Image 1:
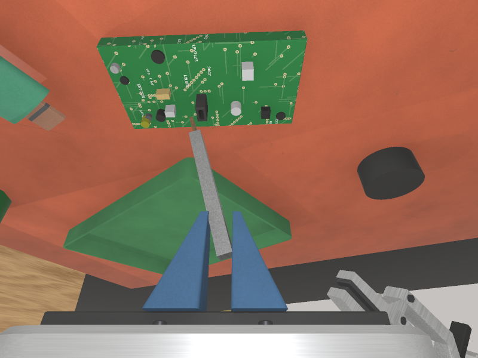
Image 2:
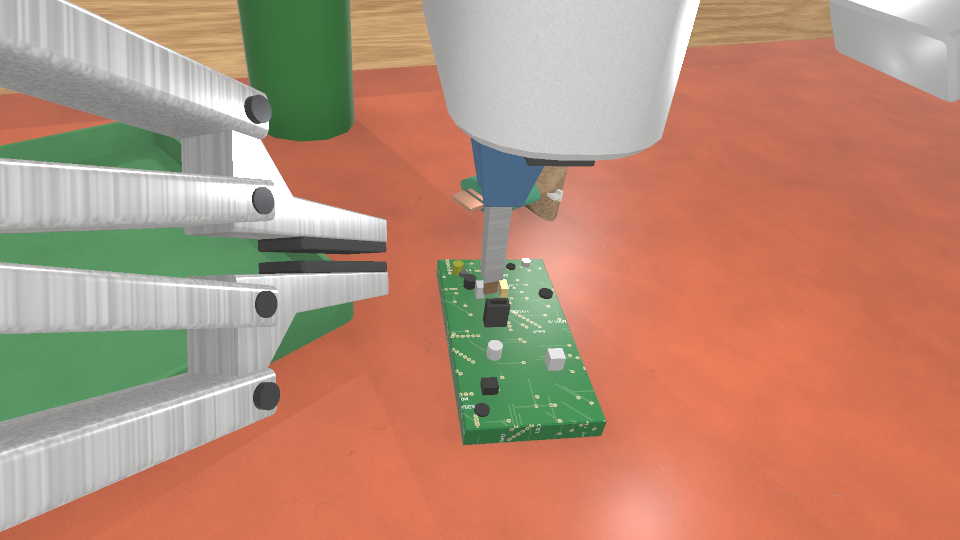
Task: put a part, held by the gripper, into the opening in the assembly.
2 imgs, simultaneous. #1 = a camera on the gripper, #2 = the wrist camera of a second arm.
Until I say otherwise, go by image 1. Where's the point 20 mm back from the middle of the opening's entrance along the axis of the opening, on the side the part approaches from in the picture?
[199, 139]

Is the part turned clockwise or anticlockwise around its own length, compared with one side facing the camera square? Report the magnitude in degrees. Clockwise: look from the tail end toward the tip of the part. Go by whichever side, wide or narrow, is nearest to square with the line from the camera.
Hard to tell from this view: somewhere between 8° clockwise and 20° anticlockwise. I'd look again from closer, or from another side.

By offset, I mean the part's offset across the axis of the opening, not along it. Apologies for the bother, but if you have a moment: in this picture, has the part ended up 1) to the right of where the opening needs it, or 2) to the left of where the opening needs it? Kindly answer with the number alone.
2

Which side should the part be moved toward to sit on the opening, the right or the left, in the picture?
right

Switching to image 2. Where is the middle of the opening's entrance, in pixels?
[498, 301]

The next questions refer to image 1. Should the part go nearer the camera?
Yes

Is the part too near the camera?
No

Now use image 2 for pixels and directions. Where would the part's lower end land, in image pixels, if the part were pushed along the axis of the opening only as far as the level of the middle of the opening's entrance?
[489, 293]

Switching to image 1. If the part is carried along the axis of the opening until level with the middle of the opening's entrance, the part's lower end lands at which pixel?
[192, 119]

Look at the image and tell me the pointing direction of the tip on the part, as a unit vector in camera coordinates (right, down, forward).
[-0.26, -0.84, 0.48]

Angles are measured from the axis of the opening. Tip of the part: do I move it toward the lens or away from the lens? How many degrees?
Away from the lens, 3°

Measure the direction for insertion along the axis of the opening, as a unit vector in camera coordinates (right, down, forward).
[-0.03, -0.81, 0.58]

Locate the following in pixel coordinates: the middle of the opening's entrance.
[201, 115]

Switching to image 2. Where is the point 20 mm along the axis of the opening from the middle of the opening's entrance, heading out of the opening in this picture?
[504, 266]

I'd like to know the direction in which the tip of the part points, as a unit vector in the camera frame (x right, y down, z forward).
[-0.04, 0.62, 0.79]

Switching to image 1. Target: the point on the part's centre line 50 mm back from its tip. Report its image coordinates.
[210, 193]

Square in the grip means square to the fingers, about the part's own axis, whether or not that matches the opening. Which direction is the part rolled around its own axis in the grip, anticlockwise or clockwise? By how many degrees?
anticlockwise, 7°

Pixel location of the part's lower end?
[192, 120]

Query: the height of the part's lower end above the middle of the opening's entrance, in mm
1 mm

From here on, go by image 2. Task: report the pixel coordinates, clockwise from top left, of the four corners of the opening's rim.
[490, 300], [505, 299], [506, 303], [490, 303]

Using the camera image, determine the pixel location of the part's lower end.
[490, 292]

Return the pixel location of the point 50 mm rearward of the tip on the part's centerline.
[497, 216]

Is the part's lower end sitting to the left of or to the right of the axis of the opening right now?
left

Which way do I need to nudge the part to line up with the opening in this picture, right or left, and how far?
Right, 4 mm

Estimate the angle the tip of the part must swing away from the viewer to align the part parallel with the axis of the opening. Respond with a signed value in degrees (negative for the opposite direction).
-15

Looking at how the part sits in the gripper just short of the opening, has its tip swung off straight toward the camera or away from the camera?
Its tip has swung 15° away from the camera.

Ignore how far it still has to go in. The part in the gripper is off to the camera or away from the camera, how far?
Away from the camera, 5 mm.
